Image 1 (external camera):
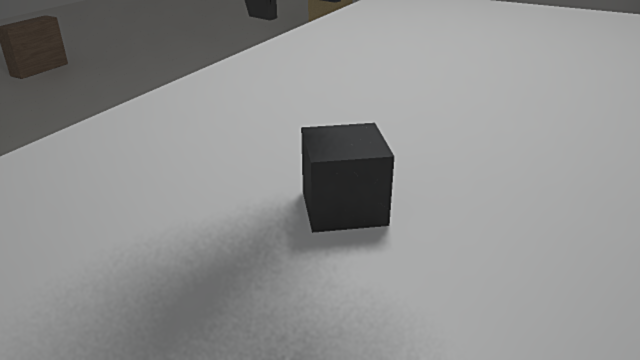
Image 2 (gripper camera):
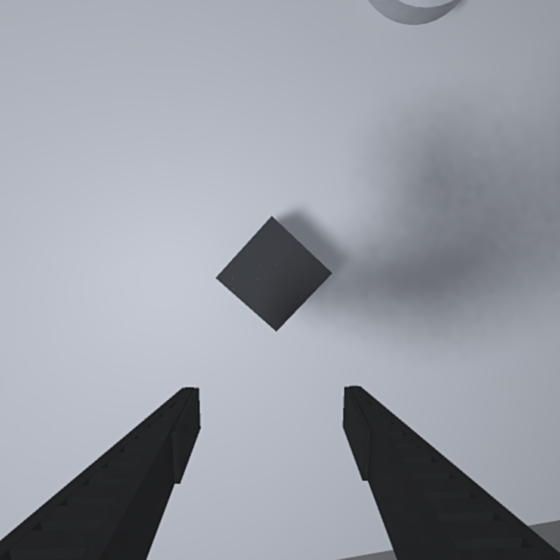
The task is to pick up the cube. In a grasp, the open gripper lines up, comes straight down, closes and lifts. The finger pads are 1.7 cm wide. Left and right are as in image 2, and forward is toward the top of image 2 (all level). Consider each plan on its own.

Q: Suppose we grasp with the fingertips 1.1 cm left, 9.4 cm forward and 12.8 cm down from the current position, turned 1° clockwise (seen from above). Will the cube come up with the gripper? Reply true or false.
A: false

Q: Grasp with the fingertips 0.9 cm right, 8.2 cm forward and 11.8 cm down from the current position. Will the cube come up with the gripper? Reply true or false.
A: false
